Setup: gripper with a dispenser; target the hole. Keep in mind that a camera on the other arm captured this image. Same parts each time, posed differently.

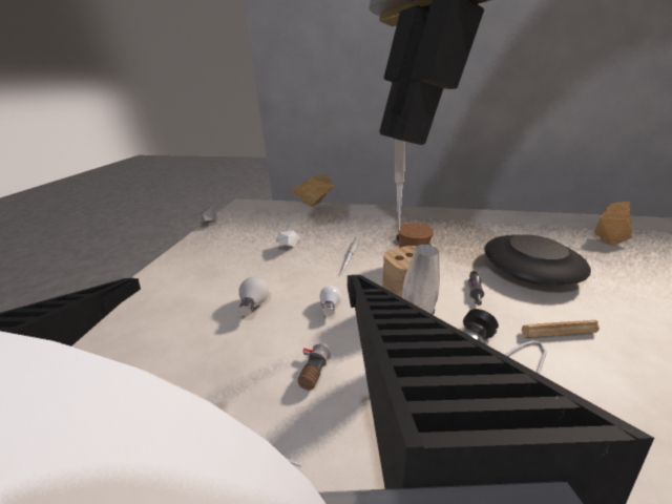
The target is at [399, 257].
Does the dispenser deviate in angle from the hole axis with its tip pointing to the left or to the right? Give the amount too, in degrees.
Right, 4°
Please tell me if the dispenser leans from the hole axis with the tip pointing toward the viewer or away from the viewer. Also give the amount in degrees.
Away, 8°
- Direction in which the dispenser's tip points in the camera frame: [0.12, 0.77, 0.62]

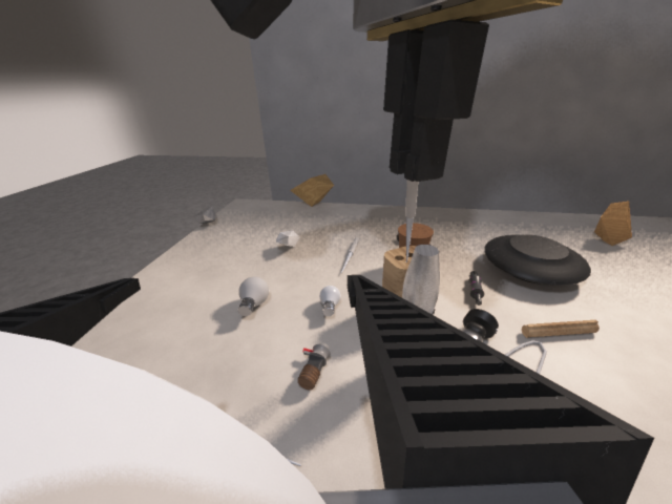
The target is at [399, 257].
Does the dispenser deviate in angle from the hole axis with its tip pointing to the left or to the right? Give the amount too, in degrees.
Right, 2°
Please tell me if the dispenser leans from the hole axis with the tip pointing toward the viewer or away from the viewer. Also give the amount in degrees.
Away, 11°
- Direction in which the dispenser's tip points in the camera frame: [0.10, 0.75, 0.66]

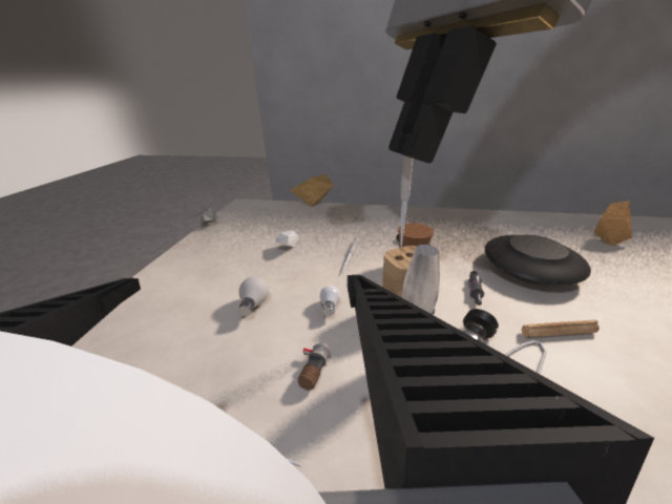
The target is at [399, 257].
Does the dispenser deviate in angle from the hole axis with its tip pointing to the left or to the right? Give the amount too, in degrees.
Right, 1°
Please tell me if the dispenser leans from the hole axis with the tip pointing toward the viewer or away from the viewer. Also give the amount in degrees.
Away, 1°
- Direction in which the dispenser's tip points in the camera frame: [0.04, 0.85, 0.53]

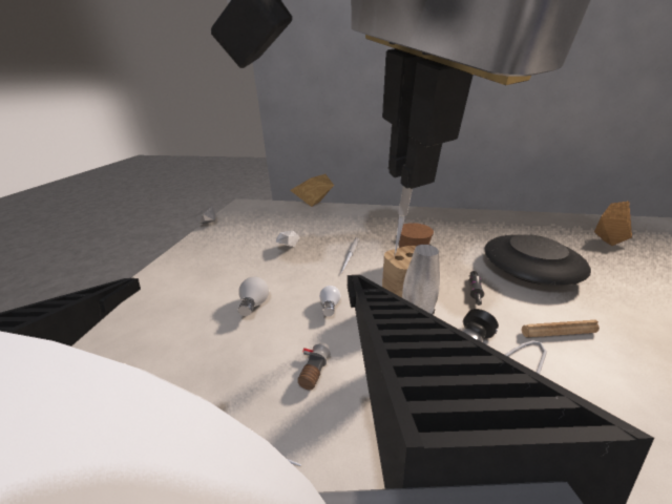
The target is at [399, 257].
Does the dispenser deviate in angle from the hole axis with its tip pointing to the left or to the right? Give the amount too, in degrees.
Left, 4°
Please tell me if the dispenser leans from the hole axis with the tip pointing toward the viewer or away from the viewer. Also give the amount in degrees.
Away, 10°
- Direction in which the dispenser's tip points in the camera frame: [-0.01, 0.75, 0.67]
